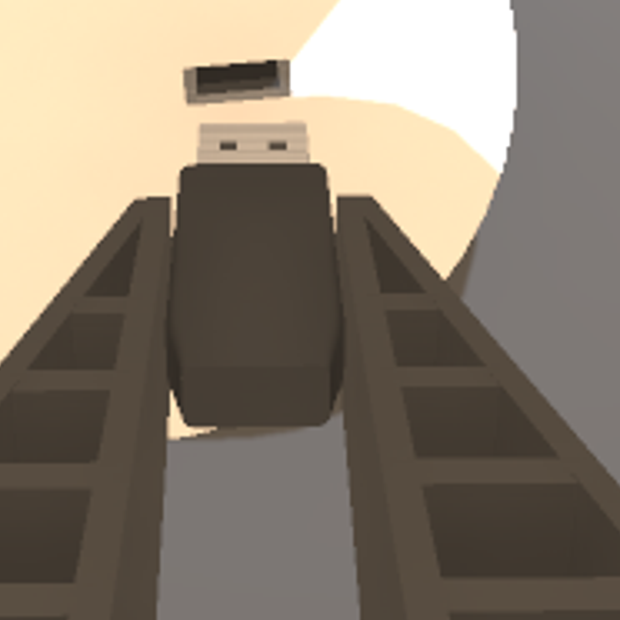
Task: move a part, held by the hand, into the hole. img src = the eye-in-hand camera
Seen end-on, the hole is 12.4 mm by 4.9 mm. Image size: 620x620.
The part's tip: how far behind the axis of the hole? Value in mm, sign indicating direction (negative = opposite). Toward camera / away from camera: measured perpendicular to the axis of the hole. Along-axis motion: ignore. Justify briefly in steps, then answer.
Leading end at x=252, y=139, hole at x=237, y=82
Gap along the axis ≈ 5.9 mm
Pushed straight in, it lands at x=250, y=115
Its miss has a component of 33.5 px away from the viewer
Scale that way ≈ 7.68 px/mm
Offset = 33.5 / 7.68 = 4.4 mm
=> 4.4

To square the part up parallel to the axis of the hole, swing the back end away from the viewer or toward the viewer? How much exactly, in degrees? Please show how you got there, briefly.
If it were straight, the part would be seen about 29° from end-on
It's seen about 28° from end-on
Its back end leans 29 - 28 = 1° toward the viewer, so its leading end points away from the viewer
=> 1 degree away

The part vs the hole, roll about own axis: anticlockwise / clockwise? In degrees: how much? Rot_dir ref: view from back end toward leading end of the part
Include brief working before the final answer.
Across its leading end, its midline runs from x=199, y=140 to x=306, y=139
Matched to the hole, that would run from x=199, y=143 to x=306, y=135
So it's rolled about 4° clockwise
=> 4 degrees clockwise

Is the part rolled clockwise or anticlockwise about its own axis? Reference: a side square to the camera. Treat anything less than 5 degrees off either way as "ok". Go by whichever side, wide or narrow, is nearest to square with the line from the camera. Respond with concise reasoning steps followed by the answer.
Across its leading end, its midline runs from x=199, y=140 to x=306, y=139
Square to the camera, that would run from x=199, y=140 to x=306, y=139
So it's rolled about 0°
=> ok

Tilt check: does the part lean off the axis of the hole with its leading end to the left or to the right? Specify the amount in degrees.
2 degrees right

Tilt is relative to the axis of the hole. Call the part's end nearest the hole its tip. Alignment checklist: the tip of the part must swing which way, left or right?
left

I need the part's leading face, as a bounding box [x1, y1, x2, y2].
[198, 121, 306, 158]

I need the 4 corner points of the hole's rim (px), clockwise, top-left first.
x=181, y=68, x=290, y=58, x=292, y=96, x=186, y=106

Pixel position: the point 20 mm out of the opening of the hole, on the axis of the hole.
x=244, y=171

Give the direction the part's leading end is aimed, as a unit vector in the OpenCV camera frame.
[0.00, -0.39, 0.92]

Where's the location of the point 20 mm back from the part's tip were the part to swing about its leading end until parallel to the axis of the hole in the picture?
x=261, y=239
